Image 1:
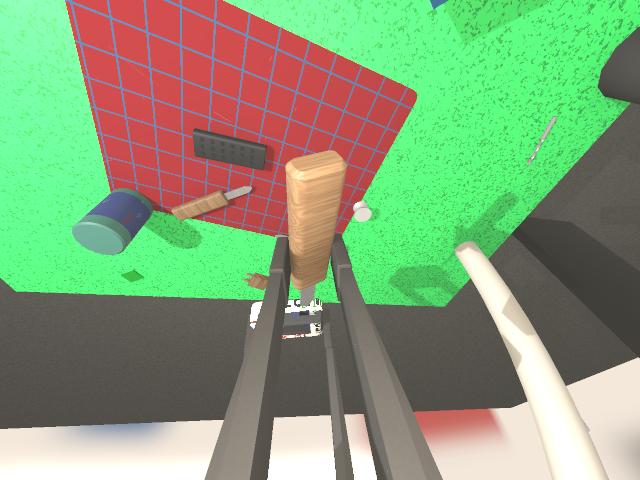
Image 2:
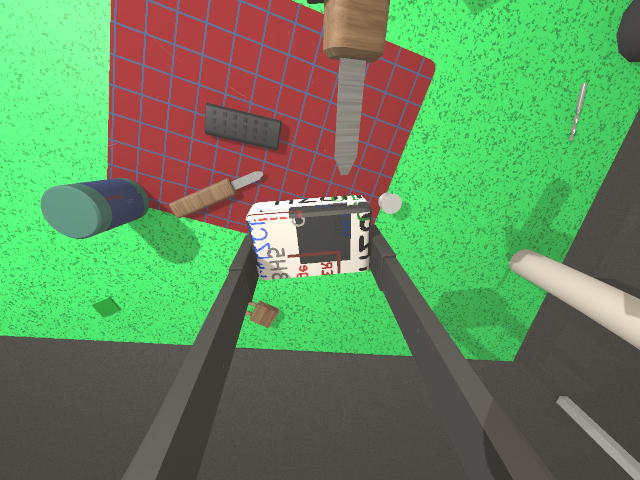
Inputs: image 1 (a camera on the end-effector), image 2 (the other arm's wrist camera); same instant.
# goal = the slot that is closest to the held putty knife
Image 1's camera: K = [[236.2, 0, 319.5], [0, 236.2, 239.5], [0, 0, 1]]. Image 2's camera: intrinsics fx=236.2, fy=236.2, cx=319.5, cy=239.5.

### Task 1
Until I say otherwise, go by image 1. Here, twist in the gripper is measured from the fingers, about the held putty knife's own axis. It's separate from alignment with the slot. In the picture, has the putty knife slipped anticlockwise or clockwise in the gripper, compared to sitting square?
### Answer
anticlockwise
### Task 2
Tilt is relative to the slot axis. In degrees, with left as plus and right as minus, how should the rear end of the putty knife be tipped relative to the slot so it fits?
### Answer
+4.6°
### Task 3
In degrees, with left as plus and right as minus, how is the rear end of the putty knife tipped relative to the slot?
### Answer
-4.6°
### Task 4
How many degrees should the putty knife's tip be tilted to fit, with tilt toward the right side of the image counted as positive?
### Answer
4.6°
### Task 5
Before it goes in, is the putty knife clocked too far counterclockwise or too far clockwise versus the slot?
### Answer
counterclockwise
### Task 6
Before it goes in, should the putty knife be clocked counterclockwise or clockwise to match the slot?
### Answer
clockwise
